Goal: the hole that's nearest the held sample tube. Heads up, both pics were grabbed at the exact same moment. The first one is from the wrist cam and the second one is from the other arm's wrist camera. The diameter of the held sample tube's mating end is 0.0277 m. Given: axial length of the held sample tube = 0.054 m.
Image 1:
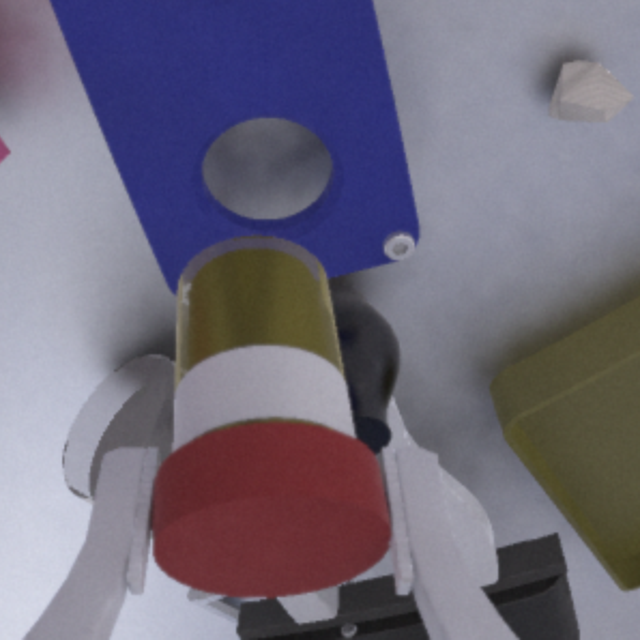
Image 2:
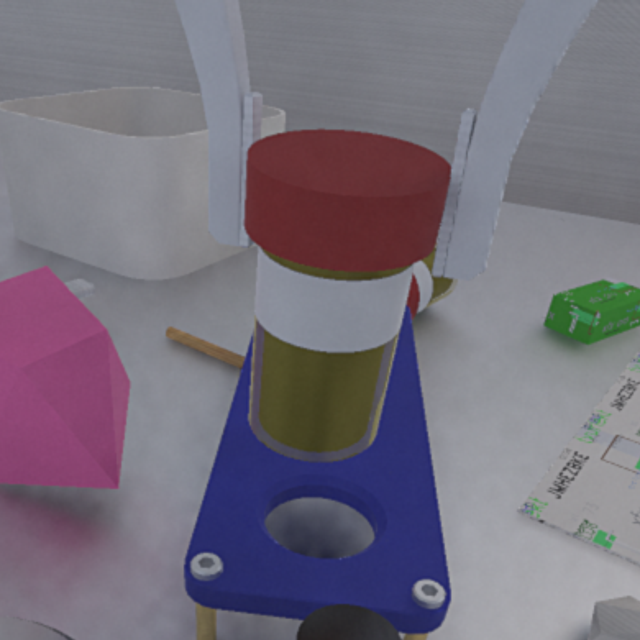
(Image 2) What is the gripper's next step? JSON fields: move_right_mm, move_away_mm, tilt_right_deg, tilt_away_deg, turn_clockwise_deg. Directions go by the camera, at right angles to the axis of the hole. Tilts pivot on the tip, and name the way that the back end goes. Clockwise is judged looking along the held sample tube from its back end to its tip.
{"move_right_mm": 4.8, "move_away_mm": 4.6, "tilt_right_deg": -1, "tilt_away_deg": 5, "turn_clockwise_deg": 0}

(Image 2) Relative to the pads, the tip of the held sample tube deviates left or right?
Left
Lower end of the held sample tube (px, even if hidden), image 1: (252, 288)
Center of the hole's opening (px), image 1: (267, 181)
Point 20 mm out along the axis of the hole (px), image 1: (270, 237)
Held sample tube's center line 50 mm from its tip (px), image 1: (271, 530)
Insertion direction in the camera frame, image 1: [-0.03, -0.48, 0.87]
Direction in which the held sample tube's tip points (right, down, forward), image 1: [-0.07, -0.55, 0.83]
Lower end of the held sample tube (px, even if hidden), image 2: (312, 424)
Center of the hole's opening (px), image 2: (321, 513)
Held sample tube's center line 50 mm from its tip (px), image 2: (345, 183)
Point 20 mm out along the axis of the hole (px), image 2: (330, 446)
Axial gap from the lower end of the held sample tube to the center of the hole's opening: 28.3 mm
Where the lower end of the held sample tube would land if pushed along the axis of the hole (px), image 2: (300, 522)
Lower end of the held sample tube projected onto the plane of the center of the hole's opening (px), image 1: (251, 204)

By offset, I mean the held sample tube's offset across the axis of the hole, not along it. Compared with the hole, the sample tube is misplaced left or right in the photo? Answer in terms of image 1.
Left
